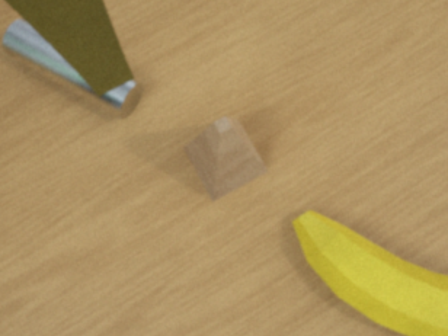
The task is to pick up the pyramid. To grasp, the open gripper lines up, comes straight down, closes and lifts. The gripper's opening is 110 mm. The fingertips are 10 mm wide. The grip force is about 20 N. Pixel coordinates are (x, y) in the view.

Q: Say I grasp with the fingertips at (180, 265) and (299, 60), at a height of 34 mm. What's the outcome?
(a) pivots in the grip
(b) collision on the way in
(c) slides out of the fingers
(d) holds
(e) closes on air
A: c
